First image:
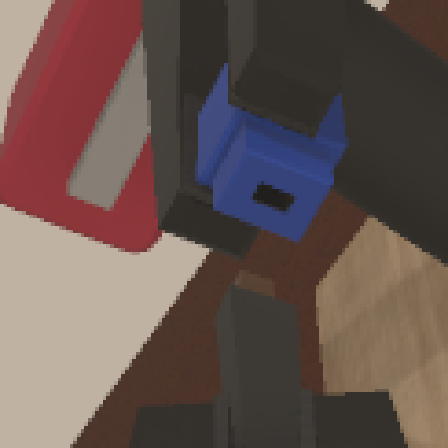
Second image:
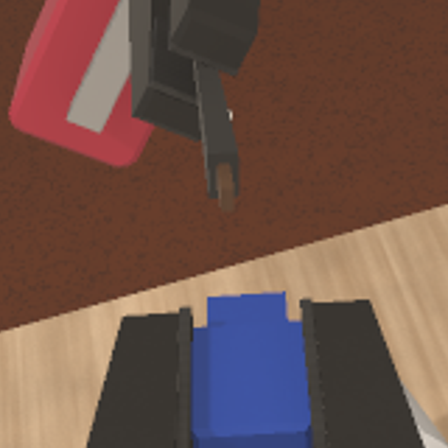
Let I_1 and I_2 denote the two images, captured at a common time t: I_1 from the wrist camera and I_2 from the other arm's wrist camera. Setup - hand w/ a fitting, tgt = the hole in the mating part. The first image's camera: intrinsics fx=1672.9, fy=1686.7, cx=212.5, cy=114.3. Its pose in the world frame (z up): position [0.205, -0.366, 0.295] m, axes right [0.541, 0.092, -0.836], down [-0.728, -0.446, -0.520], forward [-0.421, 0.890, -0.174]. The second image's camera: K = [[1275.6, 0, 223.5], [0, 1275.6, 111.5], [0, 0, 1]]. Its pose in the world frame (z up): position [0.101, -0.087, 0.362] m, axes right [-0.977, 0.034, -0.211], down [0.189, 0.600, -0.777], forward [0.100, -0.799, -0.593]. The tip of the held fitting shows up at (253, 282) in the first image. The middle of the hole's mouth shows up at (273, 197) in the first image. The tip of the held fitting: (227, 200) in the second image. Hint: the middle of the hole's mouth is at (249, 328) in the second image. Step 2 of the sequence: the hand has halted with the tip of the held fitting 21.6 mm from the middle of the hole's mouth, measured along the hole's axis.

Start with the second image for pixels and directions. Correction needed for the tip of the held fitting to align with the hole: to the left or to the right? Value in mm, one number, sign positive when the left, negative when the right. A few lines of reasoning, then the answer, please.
Tip at (227, 200), hole at (249, 328)
Gap along the axis ≈ 21.6 mm
Pushed straight in, it lands at (230, 304)
Its miss has a component of 18.2 px to the left
Scale that way ≈ 8.33 px/mm
Offset = 18.2 / 8.33 = 2.2 mm
Answer: -2.2

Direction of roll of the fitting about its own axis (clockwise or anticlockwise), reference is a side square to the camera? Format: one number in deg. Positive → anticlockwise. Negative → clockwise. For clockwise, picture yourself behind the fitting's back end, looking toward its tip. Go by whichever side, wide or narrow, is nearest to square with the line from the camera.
7

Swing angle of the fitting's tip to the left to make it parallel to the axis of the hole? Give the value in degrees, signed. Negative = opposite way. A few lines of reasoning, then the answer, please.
Tip at (227, 200)
30 mm back along its center line: (208, 87)
If it were straight, that would be at (225, 88)
The difference has a component of 16.9 px to the left
At about 6.5 px/mm, that's 16.9 / 6.5 = 2.6 mm
Its back end leans asin(2.6 / 30) = 5° that way, so its tip points to the right
Answer: 5

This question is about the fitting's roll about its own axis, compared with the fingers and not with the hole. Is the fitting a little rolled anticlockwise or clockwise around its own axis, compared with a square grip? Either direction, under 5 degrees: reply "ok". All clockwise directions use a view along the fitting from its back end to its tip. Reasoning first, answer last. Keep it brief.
Across its tip, its midline runs from (221, 200) to (234, 199)
Square in the fingers, that would run from (221, 198) to (233, 202)
So it's rolled about 26° clockwise
Answer: Clockwise

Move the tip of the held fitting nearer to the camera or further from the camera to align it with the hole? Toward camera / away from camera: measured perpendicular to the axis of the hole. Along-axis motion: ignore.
Further

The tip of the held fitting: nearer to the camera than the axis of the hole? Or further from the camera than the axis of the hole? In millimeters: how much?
Nearer, 3.9 mm
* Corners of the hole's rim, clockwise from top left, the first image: (261, 183), (294, 196), (285, 211), (252, 198)
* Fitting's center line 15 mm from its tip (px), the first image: (259, 361)
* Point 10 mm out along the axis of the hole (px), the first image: (276, 246)
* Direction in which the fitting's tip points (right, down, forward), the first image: [-0.02, -0.42, 0.91]
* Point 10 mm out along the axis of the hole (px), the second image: (247, 277)
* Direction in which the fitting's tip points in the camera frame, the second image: [0.10, 0.52, -0.85]
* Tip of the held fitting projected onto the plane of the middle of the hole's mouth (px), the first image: (249, 172)

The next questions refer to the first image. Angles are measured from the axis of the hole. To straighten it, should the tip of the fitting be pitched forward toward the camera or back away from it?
The tip should be pitched forward toward the camera.

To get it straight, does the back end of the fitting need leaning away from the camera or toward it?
Away from the camera
